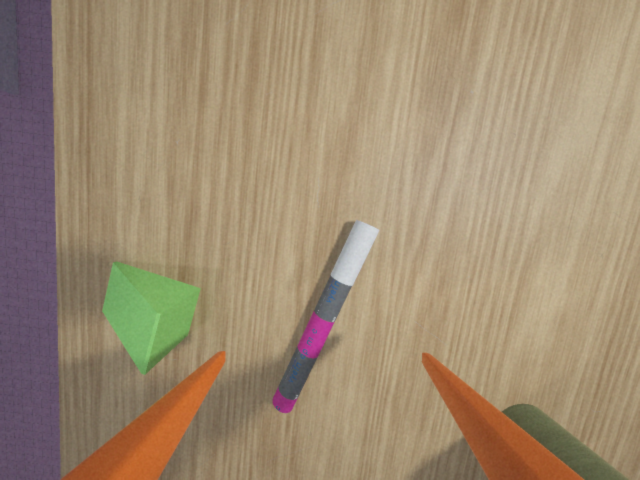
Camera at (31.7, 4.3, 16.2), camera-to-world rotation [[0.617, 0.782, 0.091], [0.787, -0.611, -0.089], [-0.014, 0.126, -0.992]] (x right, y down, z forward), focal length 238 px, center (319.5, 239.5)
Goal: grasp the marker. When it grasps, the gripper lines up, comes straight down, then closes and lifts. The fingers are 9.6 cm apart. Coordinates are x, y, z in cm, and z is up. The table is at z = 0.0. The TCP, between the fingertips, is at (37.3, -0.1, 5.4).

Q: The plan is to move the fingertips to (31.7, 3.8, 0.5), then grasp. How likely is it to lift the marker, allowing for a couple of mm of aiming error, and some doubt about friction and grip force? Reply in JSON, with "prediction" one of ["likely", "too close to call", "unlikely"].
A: {"prediction": "unlikely"}

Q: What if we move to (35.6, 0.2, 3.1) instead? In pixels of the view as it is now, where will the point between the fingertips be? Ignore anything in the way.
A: (309, 307)

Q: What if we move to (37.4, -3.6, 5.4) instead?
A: (269, 398)

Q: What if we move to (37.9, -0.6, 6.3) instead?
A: (324, 385)

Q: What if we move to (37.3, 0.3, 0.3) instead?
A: (327, 308)
